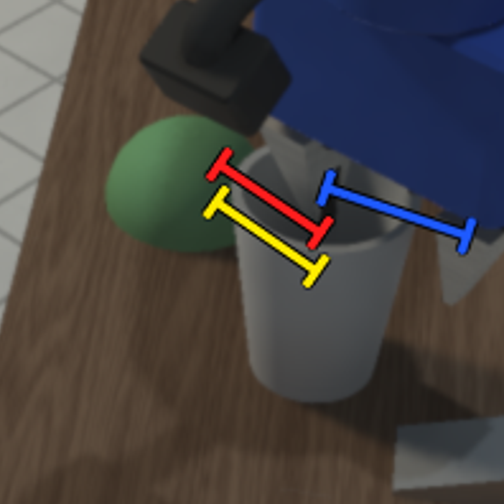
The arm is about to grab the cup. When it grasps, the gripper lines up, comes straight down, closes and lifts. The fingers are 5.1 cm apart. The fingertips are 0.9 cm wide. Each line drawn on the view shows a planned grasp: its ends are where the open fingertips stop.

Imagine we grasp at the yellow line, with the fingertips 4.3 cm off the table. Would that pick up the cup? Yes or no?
Yes
